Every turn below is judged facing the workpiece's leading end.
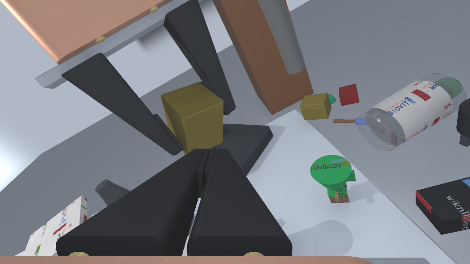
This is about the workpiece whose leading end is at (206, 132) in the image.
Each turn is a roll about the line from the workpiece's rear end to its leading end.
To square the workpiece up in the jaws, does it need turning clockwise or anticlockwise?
anticlockwise
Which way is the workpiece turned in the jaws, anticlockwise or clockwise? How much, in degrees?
18 degrees clockwise
